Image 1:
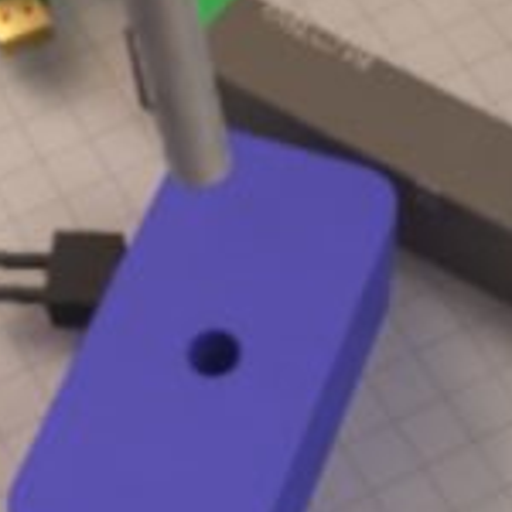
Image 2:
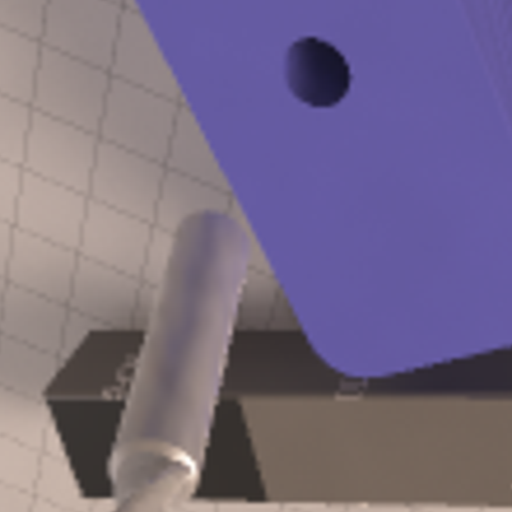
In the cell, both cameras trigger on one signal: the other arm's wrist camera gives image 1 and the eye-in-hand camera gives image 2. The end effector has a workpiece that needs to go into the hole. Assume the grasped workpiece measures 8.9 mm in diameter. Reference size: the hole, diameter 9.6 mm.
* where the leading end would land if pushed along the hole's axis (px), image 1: (227, 341)
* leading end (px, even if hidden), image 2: (213, 240)

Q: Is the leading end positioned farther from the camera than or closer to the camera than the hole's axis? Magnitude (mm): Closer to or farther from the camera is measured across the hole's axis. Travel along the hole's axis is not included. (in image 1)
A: farther, 2 mm
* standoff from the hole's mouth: 42 mm

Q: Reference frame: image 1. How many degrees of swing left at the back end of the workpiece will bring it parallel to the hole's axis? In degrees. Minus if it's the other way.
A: -4

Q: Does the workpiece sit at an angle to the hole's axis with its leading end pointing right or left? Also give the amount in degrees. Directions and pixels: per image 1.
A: right, 4°

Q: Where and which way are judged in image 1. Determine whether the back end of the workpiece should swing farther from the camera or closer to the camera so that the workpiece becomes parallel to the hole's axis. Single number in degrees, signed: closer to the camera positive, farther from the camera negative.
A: 11

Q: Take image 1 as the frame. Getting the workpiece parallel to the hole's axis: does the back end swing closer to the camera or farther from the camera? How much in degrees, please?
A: closer, 11°
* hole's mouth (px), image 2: (316, 73)
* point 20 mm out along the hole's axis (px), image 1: (201, 281)
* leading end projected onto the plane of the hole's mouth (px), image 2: (317, 96)
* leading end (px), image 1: (201, 172)
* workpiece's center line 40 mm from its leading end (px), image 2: (159, 449)
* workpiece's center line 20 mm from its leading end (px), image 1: (169, 40)
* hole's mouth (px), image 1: (213, 353)

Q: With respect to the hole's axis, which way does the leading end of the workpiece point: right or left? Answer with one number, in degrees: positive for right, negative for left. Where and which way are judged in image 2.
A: -11

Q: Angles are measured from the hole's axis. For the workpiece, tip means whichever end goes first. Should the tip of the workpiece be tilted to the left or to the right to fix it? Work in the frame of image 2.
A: The tip should be tilted to the right.

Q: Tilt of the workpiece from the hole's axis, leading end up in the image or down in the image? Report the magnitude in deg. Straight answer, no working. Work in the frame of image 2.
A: up, 4°

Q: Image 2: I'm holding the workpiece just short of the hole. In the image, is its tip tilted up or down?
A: Up
